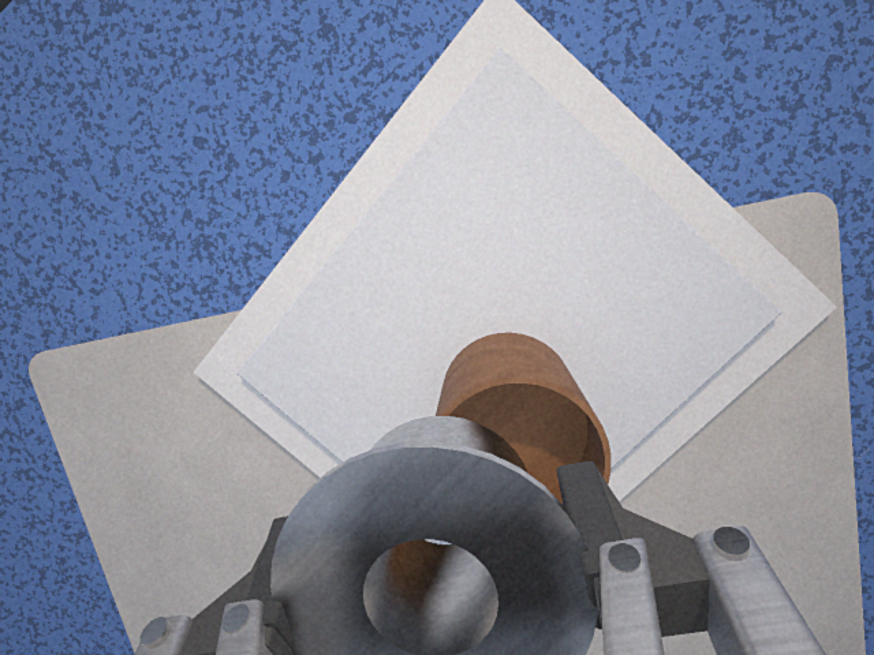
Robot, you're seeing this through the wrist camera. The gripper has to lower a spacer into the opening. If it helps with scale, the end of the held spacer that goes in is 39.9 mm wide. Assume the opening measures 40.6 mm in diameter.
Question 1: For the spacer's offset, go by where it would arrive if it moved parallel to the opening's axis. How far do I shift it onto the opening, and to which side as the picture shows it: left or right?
17.1 mm to the right
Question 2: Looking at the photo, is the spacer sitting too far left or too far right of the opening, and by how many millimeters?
Too far left, 17.1 mm
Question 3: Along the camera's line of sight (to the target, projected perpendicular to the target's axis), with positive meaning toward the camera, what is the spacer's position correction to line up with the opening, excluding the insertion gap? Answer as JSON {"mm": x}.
{"mm": 3.9}
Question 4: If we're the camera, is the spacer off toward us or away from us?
away from us
